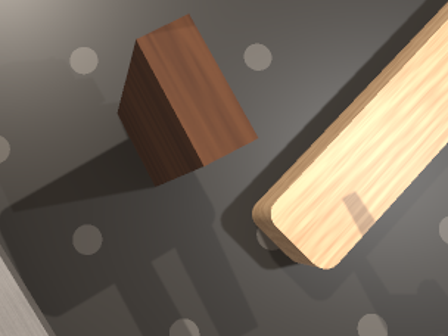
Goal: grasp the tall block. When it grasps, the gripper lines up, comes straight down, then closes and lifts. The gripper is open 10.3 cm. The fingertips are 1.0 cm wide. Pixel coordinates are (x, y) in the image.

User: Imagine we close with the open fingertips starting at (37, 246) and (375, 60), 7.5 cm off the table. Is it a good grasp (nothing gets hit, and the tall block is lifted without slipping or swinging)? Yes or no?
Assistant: Yes
